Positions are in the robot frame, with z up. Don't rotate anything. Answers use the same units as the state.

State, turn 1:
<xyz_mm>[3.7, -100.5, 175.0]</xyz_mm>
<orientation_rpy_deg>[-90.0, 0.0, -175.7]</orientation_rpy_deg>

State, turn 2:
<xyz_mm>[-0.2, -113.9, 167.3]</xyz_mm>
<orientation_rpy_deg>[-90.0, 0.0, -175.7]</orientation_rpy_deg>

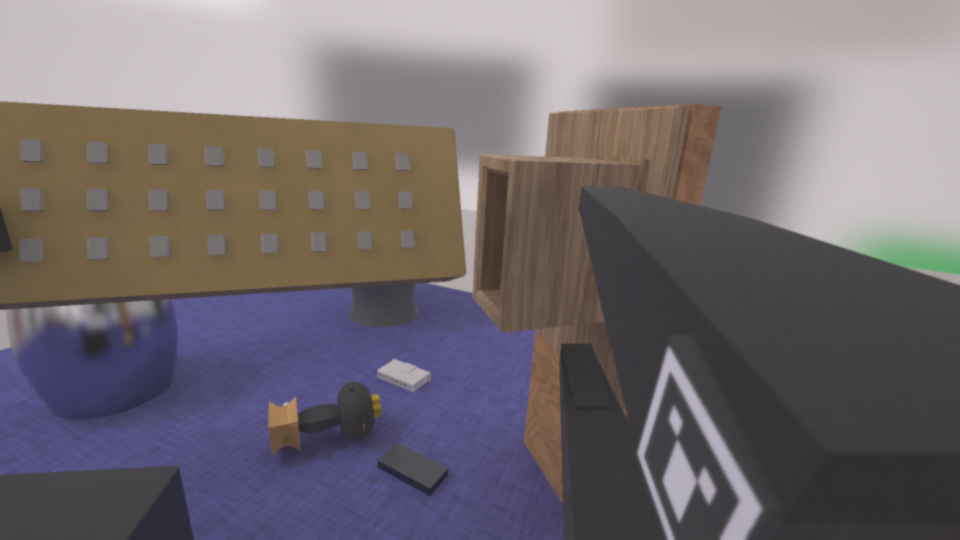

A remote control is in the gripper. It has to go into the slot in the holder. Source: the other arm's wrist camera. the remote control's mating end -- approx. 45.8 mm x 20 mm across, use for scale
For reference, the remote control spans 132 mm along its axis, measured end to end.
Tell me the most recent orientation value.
[-90.0, 0.0, -175.7]

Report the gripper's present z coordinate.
167.3

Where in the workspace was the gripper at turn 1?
[3.7, -100.5, 175.0]
